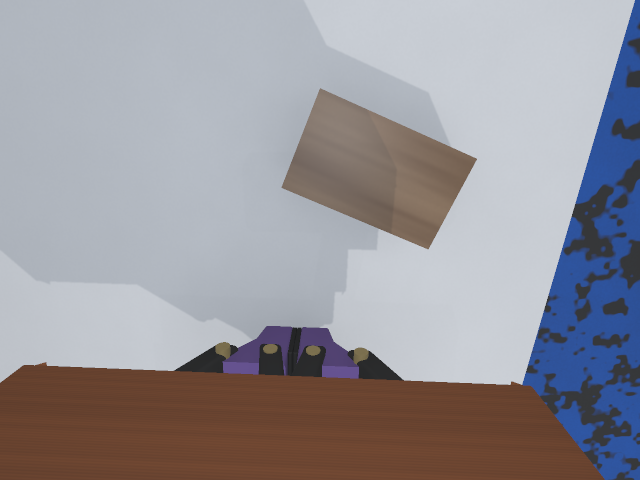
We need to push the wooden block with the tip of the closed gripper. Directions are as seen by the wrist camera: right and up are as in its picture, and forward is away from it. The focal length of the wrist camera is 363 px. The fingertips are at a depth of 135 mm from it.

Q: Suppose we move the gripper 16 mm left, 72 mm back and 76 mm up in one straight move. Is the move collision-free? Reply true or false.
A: true

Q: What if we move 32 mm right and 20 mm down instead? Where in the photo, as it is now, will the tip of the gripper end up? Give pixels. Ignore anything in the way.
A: [382, 401]

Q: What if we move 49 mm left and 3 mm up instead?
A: [164, 340]
